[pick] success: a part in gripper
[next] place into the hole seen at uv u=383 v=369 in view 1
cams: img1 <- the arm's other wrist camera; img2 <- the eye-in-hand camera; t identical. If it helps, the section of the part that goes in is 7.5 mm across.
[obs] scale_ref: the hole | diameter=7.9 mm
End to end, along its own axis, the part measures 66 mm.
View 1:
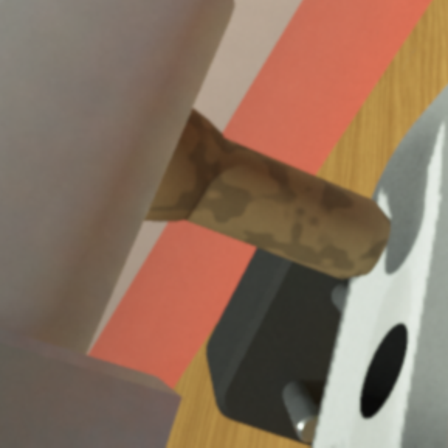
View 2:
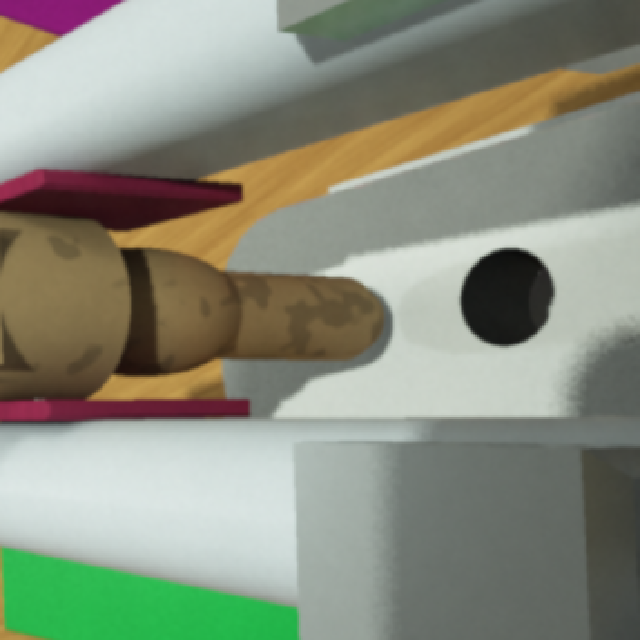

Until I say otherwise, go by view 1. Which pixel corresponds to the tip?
(375, 246)
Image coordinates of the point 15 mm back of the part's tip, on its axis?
(220, 184)
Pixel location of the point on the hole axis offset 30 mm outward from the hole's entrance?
(12, 228)
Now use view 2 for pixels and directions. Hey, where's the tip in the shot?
(357, 319)
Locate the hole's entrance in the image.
(505, 297)
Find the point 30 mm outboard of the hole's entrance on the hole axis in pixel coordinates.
(187, 286)
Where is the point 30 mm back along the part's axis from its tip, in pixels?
(70, 310)
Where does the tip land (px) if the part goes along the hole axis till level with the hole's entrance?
(381, 320)
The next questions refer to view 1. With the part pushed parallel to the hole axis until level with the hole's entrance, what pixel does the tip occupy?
(401, 257)
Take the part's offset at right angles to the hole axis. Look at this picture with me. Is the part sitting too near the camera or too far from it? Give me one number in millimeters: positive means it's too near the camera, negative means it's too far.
-7.3 mm
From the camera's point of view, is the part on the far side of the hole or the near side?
The far side
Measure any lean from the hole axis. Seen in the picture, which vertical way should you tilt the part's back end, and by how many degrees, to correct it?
Up, 2°
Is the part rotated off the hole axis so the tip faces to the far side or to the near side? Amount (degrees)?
Far side, 1°
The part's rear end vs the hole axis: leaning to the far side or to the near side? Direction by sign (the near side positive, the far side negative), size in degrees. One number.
1
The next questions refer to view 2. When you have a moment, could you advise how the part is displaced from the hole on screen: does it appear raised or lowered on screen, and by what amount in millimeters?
Lowered, 2.2 mm
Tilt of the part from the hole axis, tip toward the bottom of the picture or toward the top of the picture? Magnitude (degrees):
0°
